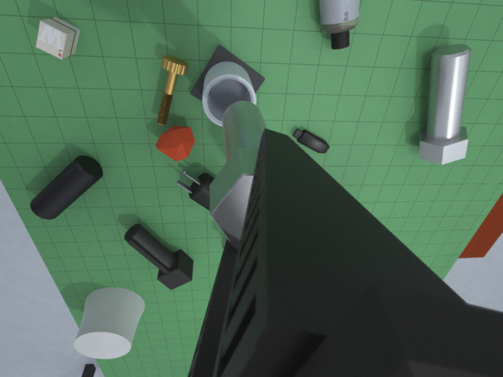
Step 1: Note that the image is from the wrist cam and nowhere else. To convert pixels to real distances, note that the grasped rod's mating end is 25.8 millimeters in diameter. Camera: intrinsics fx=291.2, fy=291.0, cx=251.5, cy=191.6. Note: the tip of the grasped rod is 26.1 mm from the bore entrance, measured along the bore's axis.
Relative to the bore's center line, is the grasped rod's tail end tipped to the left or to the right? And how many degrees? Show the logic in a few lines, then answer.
Tip at (242, 119)
50 mm back along its center line: (251, 158)
If it were straight, that would be at (249, 157)
The difference has a component of 1.9 px to the right
At about 2.0 px/mm, that's 1.9 / 2.0 = 1.0 mm
Its tail end leans asin(1.0 / 50) = 1° that way, so its tip points to the left
Answer: right, 1 degree

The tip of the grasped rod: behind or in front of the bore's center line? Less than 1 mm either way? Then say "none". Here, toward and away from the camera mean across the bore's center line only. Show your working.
Tip at (242, 119), bore at (229, 102)
Gap along the axis ≈ 26.1 mm
Pushed straight in, it lands at (239, 105)
Its miss has a component of 4.7 px away from the viewer
Scale that way ≈ 1.4 px/mm
Offset = 4.7 / 1.4 = 3.4 mm
Answer: behind

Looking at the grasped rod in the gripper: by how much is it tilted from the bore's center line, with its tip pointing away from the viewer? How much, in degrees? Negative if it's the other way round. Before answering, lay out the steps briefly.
Tip at (242, 119)
50 mm back along its center line: (251, 158)
If it were straight, that would be at (249, 157)
The difference has a component of 0.7 px away from the viewer
At about 1.75 px/mm, that's 0.7 / 1.75 = 0.4 mm
Its tail end leans asin(0.4 / 50) = 0° that way
Answer: 0

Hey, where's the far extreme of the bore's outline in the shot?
(233, 123)

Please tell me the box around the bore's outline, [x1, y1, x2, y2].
[207, 79, 251, 123]

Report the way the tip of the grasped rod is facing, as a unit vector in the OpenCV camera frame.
[-0.12, -0.58, 0.80]
